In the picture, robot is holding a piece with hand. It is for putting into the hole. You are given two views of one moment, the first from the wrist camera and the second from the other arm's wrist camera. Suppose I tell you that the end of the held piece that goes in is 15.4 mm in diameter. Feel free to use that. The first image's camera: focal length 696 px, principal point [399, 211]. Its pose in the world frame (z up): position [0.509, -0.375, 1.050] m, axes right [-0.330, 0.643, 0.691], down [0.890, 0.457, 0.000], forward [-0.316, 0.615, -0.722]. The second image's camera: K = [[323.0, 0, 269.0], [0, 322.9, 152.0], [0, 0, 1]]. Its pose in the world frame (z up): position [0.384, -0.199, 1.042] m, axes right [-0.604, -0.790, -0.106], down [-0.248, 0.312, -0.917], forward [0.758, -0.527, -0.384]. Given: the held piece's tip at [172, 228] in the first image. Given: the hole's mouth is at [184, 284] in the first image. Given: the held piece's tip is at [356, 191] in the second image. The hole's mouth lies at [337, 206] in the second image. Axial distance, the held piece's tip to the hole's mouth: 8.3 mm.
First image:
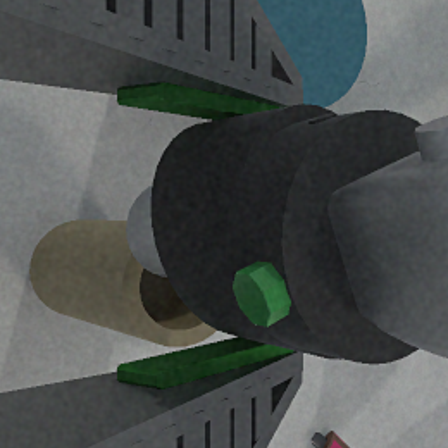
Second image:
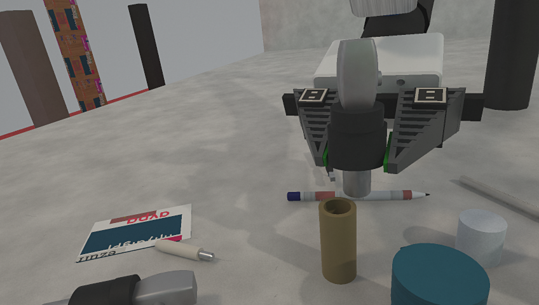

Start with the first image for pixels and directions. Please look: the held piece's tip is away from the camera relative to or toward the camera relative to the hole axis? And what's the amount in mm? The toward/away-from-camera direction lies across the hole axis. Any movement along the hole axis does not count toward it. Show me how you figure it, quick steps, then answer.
The first image: tip at [172, 228], hole at [184, 284]
The second image: tip at [356, 191], hole at [337, 206]
Let g be the gap along the axis, d the offset away from the first image's camera, and s the offset downward in the first image
s ≈ -9.0 mm
In the first image it looks -3.5 mm out along the axis: 0.46 g + 0.89 d + 0.07 s = -3.5
In the second image it looks 8.7 mm out along the axis: 0.84 g - 0.5 d + 0.22 s = 8.7
Solving: g = 8.3 mm, d = -7.5 mm
So: 7.5 mm toward
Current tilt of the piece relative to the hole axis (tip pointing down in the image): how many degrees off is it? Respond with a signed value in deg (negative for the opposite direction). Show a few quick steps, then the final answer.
Tip at [172, 228]
50 mm back along its center line: [387, 236]
If it were straight, that would be at [387, 236]
The difference has a component of 0.0 px down in the image
At about 9.42 px/mm, that's 0.0 / 9.42 = 0.0 mm
Its back end leans asin(0.0 / 50) = 0° that way
So: 0
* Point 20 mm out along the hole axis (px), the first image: [245, 294]
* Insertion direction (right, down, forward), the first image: [-0.69, 0.00, 0.72]
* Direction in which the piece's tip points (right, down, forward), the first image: [-0.69, 0.00, 0.72]
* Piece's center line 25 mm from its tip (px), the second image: [356, 150]
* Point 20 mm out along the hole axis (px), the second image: [336, 175]
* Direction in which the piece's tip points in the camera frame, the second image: [0.11, 0.92, 0.38]
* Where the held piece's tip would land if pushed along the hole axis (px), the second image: [356, 203]
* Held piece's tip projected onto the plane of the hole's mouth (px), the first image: [149, 227]
